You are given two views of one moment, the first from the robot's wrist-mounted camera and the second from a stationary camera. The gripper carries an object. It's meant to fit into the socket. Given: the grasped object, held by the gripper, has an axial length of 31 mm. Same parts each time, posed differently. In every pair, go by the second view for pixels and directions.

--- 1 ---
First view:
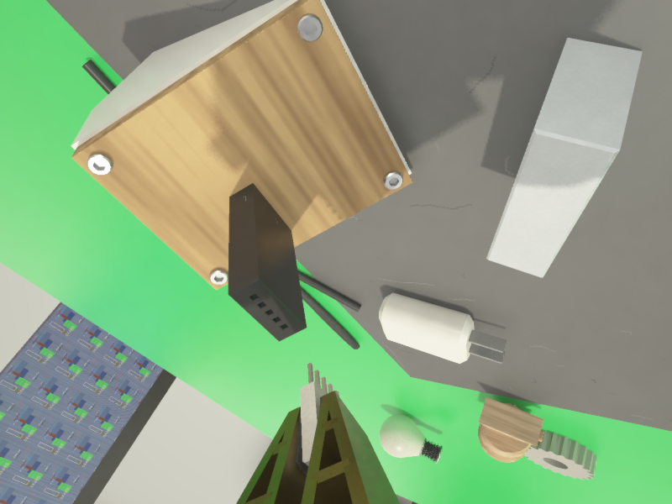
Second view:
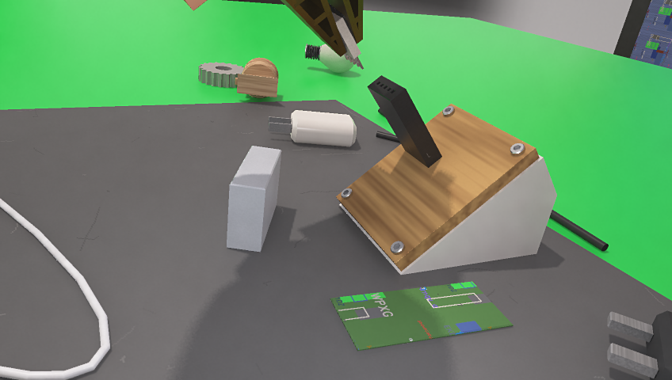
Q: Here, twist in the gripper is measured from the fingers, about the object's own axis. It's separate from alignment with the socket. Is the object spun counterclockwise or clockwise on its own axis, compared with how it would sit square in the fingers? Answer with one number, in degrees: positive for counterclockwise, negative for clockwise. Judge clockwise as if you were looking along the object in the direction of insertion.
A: 3

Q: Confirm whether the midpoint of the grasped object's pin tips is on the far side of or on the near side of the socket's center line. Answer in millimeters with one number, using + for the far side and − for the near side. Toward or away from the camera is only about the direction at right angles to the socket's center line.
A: 26.2

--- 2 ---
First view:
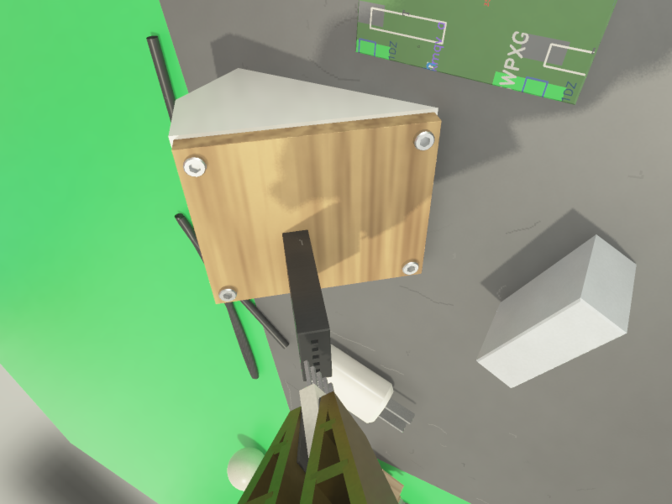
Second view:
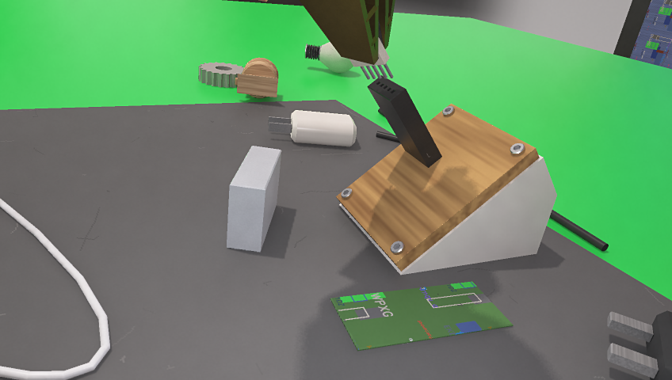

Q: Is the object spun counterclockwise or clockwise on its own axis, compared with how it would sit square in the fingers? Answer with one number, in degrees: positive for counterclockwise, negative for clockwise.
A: 0

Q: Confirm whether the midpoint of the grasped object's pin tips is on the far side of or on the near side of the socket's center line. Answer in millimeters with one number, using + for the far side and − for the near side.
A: 0.2

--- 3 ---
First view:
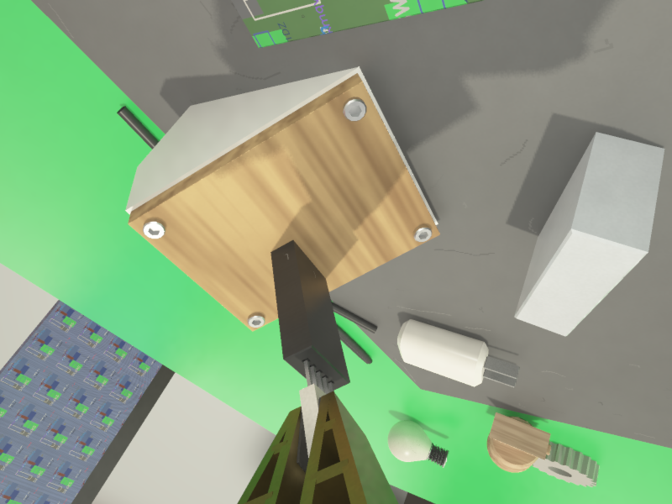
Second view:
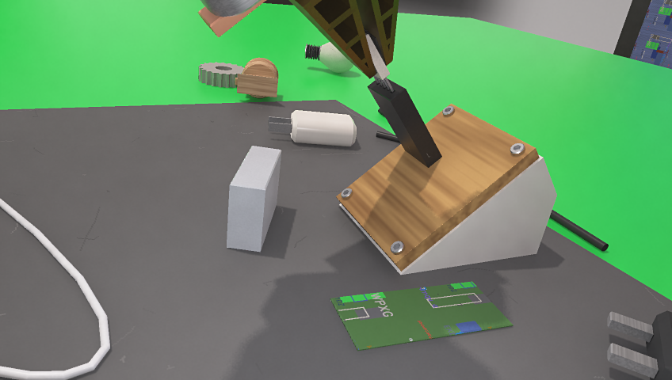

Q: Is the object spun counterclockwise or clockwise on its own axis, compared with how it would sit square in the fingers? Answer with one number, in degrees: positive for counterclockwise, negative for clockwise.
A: 0

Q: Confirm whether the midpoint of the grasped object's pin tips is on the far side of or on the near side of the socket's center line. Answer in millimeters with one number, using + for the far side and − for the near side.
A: 0.0

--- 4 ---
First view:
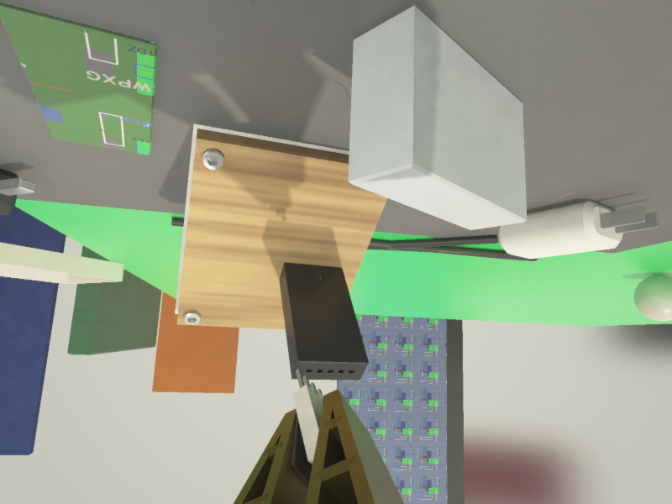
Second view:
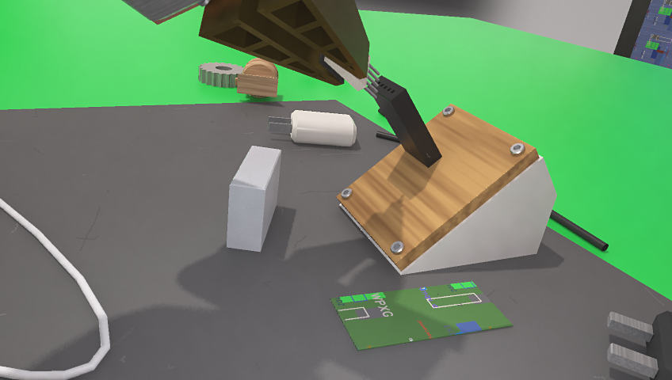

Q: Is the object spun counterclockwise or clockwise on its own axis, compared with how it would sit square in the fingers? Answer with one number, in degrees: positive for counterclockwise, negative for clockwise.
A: 3

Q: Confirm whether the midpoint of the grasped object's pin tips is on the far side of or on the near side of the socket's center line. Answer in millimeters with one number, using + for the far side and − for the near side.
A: -9.8
